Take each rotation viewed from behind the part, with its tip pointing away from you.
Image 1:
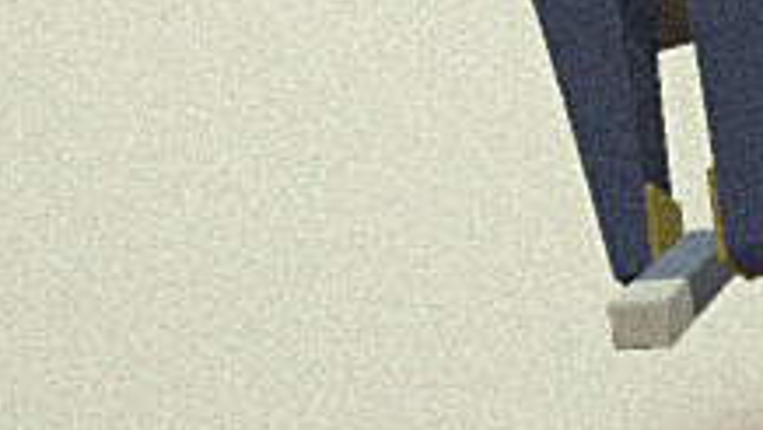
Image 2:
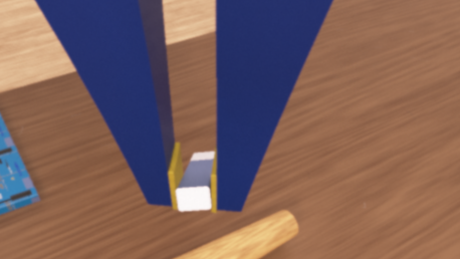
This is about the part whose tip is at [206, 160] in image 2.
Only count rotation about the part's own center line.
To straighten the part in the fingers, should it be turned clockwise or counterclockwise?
clockwise
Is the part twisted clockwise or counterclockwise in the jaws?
counterclockwise
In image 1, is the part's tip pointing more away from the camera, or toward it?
toward
